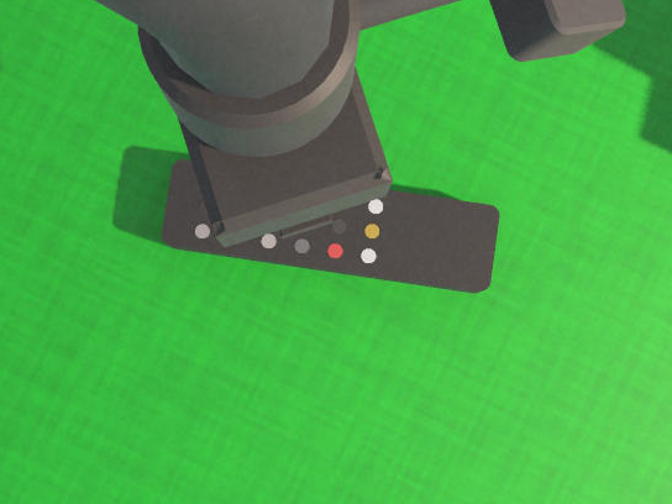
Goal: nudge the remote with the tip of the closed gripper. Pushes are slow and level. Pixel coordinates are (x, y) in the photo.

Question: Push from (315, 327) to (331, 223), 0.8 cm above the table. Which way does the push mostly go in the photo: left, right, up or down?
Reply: up

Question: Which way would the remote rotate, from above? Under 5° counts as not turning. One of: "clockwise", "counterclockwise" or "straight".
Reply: straight
